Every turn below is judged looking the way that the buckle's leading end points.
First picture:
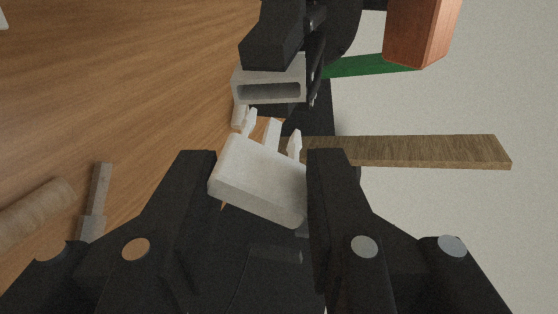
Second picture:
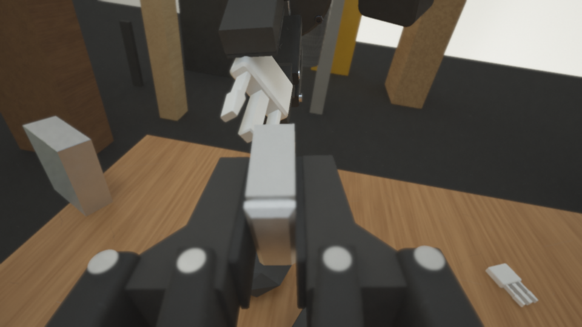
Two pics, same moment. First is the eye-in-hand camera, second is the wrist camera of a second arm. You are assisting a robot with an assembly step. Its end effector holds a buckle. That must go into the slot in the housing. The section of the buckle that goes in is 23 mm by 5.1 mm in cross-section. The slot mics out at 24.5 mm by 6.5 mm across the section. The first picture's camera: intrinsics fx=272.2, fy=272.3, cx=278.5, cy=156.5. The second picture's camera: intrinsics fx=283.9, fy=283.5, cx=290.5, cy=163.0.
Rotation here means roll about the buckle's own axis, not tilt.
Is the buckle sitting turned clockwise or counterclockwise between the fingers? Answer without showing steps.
clockwise
